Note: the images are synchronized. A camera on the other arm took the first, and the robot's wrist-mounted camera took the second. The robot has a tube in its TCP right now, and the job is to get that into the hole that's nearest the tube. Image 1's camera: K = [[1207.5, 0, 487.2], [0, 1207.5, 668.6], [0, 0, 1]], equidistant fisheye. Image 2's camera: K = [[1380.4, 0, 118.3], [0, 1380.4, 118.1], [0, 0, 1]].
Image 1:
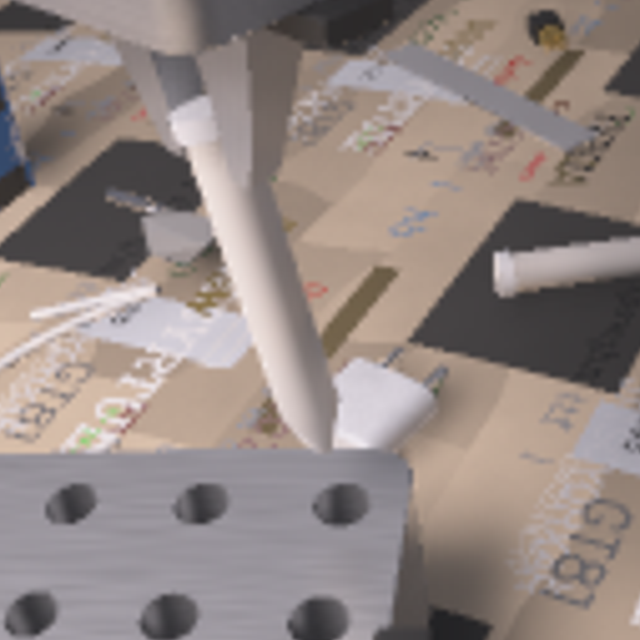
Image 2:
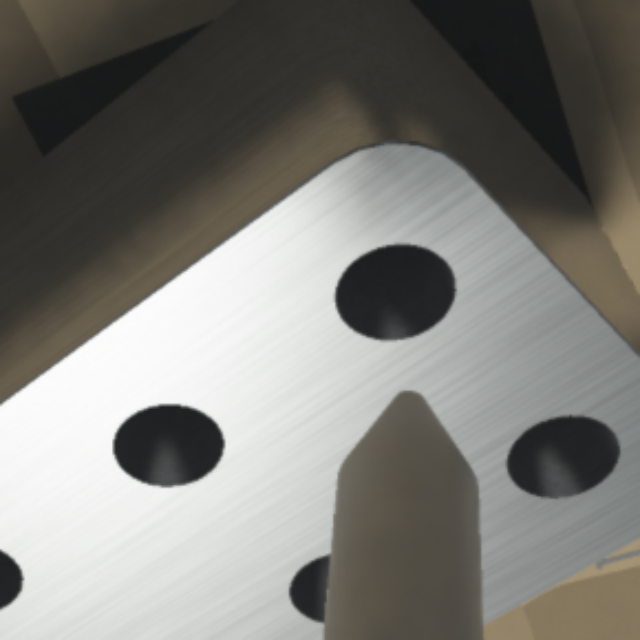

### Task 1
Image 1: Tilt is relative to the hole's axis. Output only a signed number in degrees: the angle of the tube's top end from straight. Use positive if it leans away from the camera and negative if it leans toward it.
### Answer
10
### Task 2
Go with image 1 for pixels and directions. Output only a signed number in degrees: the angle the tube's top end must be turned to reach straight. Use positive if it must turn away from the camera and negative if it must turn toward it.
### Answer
-10
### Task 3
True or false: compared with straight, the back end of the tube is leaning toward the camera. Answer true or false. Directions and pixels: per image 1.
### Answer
false
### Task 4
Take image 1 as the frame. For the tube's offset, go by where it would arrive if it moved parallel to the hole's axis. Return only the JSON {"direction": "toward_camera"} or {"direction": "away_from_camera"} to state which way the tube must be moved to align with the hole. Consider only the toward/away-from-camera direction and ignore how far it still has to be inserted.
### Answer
{"direction": "toward_camera"}
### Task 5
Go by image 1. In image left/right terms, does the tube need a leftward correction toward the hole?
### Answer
No
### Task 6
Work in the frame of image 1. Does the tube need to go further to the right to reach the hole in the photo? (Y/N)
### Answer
Y
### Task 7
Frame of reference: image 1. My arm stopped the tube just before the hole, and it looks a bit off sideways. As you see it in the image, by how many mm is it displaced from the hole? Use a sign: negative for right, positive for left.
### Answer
+1.6 mm
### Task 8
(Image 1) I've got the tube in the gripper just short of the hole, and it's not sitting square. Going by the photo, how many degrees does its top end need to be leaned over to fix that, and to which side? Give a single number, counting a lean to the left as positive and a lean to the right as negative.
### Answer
-6°
